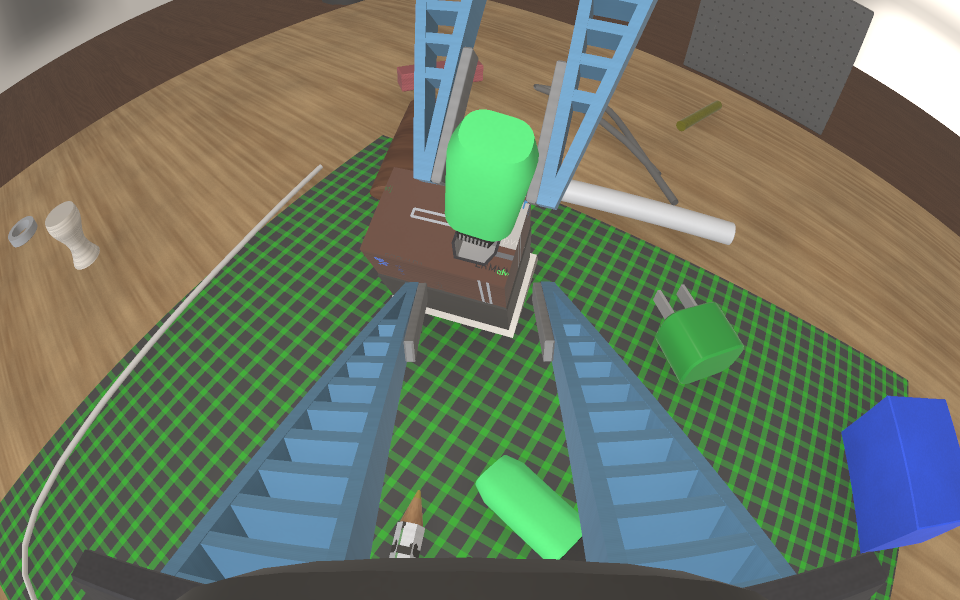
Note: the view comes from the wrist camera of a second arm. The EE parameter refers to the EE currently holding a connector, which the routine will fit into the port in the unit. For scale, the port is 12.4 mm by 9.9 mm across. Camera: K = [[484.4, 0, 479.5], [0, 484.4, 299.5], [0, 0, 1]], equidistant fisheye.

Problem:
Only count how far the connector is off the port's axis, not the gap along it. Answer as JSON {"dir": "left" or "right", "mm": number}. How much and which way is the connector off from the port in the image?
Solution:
{"dir": "right", "mm": 2}

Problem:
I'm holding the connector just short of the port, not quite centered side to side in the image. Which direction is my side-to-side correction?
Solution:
Leftward.

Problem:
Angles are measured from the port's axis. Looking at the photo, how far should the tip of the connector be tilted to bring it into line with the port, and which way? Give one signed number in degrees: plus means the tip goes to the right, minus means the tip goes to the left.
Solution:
8°

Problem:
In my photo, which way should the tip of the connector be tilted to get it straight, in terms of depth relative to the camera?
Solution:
Toward the camera

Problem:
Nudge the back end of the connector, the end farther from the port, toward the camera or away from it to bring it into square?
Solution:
Away from it

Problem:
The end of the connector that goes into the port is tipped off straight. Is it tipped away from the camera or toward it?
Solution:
away

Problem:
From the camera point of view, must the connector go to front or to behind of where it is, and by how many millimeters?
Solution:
To behind, 3 mm
